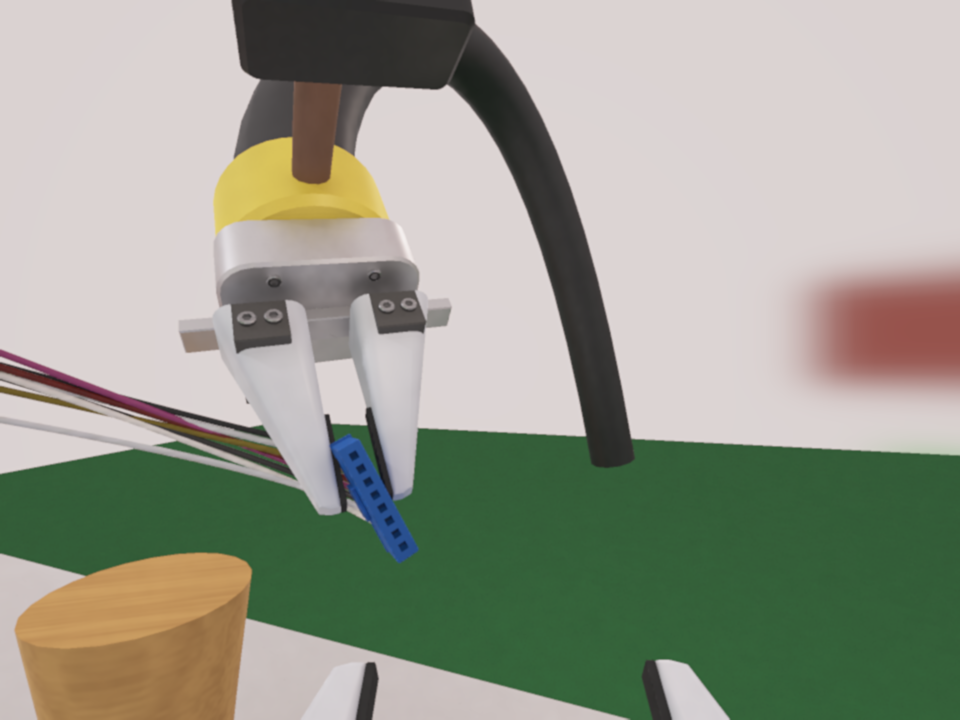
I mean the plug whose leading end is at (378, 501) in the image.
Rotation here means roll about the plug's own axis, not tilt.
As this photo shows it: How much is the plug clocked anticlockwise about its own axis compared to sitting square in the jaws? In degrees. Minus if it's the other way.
20
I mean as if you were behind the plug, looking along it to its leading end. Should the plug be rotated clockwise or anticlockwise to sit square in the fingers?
anticlockwise
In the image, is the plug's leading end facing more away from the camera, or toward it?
toward
